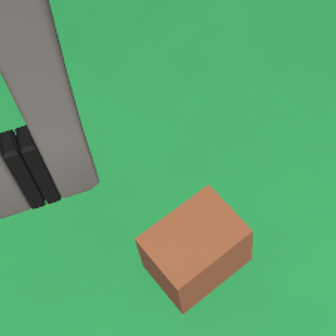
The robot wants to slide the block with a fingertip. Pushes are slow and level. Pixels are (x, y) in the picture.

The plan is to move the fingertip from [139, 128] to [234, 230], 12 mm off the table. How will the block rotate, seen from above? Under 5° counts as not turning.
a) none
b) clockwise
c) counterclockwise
b
